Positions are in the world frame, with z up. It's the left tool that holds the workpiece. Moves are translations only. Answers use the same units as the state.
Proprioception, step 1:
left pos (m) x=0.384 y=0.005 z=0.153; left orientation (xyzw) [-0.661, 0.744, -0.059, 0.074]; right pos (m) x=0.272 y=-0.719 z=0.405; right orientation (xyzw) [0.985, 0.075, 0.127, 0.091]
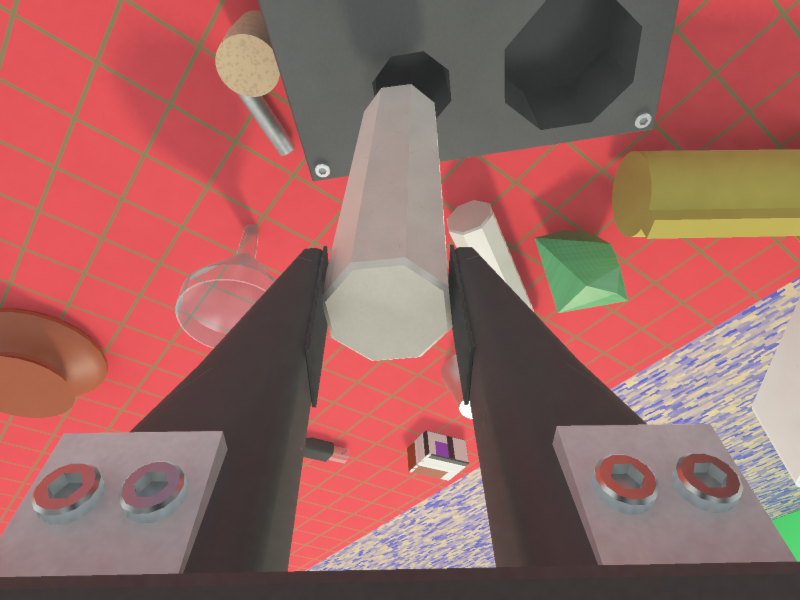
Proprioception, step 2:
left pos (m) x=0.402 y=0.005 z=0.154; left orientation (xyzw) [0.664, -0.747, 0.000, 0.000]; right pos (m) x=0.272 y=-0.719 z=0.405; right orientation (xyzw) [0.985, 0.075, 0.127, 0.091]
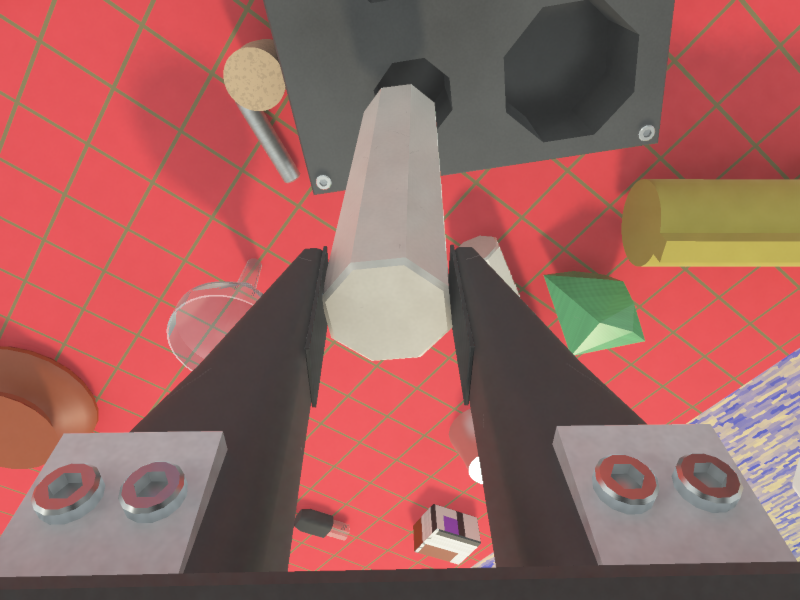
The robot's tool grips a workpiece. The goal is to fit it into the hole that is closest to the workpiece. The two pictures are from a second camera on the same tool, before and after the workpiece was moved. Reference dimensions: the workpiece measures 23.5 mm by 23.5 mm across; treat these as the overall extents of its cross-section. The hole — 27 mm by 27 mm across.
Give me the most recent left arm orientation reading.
[0.664, -0.747, 0.000, 0.000]
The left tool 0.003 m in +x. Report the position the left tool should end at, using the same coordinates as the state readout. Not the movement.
x=0.405 y=0.005 z=0.154
